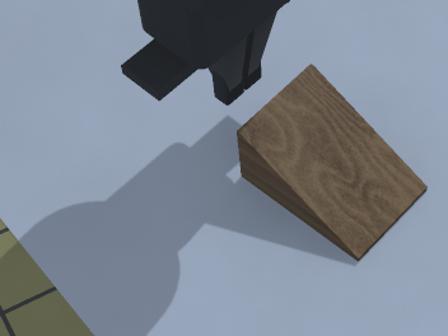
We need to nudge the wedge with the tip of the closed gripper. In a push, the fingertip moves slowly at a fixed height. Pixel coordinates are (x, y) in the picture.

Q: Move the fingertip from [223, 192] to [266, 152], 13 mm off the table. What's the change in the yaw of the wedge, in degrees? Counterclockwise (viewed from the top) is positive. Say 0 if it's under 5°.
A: -21
